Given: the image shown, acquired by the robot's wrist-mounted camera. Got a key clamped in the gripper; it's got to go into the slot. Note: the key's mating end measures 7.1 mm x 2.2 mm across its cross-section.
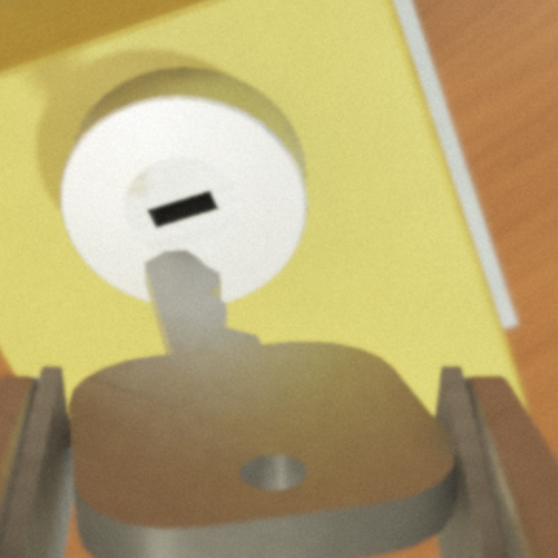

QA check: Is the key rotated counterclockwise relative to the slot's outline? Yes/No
No
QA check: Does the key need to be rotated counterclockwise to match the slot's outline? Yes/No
Yes
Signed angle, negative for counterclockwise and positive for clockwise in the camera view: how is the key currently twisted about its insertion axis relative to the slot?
20°
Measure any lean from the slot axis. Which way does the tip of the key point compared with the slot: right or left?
Left
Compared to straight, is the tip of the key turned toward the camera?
No
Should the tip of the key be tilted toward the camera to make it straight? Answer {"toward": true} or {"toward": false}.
{"toward": true}
